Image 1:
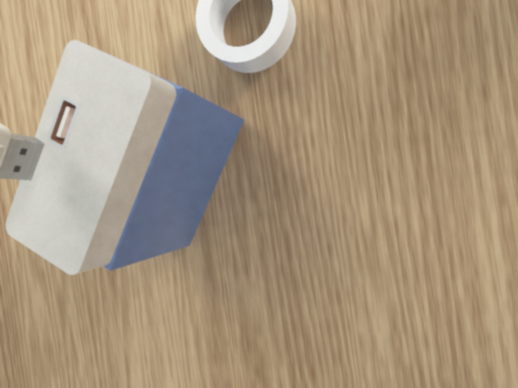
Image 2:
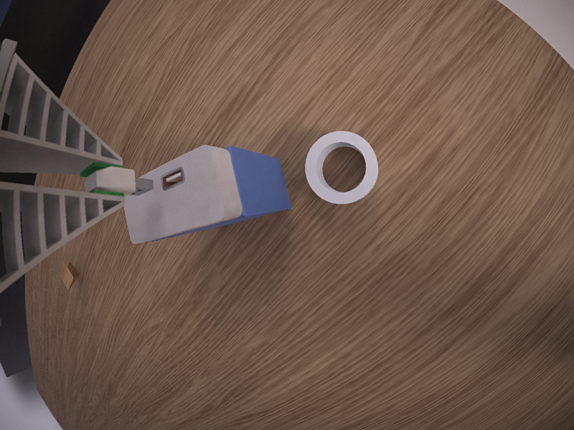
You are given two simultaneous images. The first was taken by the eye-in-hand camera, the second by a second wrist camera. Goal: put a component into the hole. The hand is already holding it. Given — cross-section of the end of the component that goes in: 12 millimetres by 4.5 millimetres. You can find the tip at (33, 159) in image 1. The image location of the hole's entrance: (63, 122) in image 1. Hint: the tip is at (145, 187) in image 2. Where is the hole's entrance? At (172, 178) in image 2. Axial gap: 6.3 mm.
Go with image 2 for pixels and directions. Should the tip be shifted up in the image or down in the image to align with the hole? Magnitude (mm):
4.1 mm up

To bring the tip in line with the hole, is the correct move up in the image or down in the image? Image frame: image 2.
up

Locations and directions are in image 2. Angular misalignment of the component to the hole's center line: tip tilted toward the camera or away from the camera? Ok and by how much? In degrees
1° toward

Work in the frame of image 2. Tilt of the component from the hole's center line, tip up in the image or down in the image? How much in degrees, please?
5° down

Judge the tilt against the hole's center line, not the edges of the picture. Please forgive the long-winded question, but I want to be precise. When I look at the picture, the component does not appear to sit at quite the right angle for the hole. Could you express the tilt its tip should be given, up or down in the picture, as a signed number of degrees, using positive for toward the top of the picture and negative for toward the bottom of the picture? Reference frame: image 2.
+5°

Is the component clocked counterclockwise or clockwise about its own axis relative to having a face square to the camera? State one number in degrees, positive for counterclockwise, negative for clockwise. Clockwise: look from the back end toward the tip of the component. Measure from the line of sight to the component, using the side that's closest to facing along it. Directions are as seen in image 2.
19

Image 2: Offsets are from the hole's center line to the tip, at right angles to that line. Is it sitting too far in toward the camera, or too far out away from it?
Too far out away from it

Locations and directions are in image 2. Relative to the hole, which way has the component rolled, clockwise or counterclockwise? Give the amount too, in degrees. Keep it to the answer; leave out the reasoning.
1° clockwise
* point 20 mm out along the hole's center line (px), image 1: (1, 109)
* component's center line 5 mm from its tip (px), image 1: (17, 157)
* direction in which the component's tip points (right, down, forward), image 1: [0.37, 0.00, 0.93]
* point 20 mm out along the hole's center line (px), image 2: (137, 178)
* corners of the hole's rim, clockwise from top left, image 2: (162, 177), (181, 168), (183, 180), (164, 188)
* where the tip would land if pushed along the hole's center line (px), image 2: (155, 187)
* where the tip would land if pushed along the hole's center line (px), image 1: (51, 160)

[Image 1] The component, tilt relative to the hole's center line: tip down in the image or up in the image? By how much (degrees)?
2° down

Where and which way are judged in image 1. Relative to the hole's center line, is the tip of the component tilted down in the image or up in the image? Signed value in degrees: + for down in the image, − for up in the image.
2
